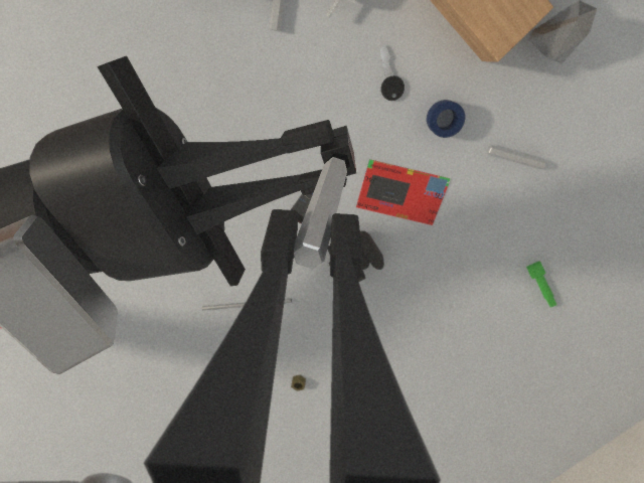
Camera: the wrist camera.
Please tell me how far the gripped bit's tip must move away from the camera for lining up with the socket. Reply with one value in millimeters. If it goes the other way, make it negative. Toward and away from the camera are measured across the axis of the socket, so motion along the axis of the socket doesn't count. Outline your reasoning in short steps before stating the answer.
Tip at [335, 167], socket at [338, 163]
Gap along the axis ≈ 7.5 mm
Pushed straight in, it lands at [335, 159]
Its miss has a component of 3.8 px toward the camera
Scale that way ≈ 2.25 px/mm
Offset = 3.8 / 2.25 = 1.7 mm
Answer: +1.7

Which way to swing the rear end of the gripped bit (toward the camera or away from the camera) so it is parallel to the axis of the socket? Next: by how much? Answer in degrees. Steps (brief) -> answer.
Tip at [335, 167]
50 mm back along its center line: [312, 242]
If it were straight, that would be at [336, 239]
The difference has a component of 4.3 px away from the camera
At about 2.8 px/mm, that's 4.3 / 2.8 = 1.5 mm
Its rear end leans asin(1.5 / 50) = 2° that way, so its tip points toward the camera
Answer: Toward, 2°

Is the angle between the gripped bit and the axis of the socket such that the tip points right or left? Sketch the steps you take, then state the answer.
Tip at [335, 167]
50 mm back along its center line: [312, 242]
If it were straight, that would be at [336, 239]
The difference has a component of 25.2 px left
At about 3.43 px/mm, that's 25.2 / 3.43 = 7.3 mm
Its rear end leans asin(7.3 / 50) = 8° that way, so its tip points right
Answer: Right
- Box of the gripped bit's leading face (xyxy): [326, 158, 345, 176]
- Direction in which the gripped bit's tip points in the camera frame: [0.17, -0.60, 0.78]
